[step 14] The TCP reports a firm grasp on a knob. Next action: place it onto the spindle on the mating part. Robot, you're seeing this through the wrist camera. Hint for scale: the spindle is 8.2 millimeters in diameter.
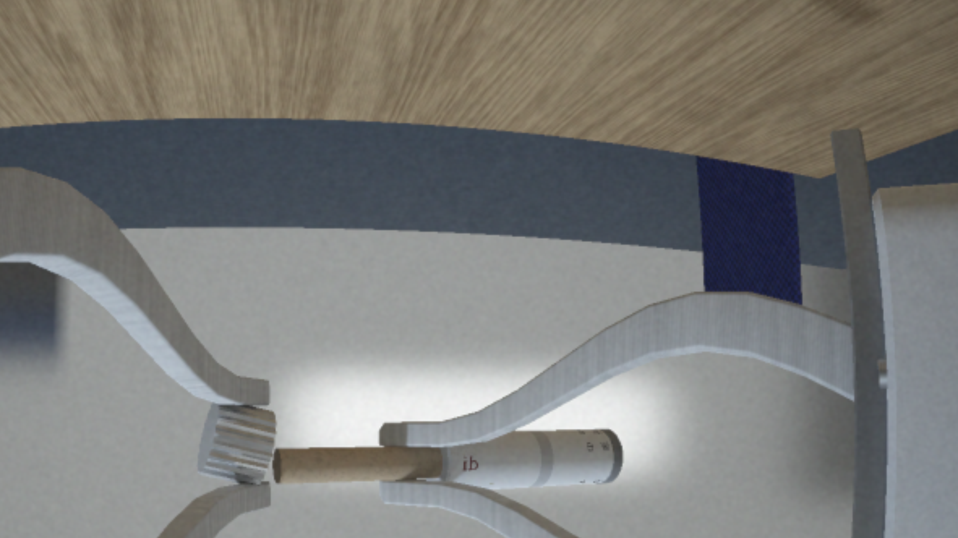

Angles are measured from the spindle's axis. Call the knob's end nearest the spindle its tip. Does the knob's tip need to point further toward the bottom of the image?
No
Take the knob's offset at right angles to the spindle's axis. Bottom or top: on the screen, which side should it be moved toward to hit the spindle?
bottom
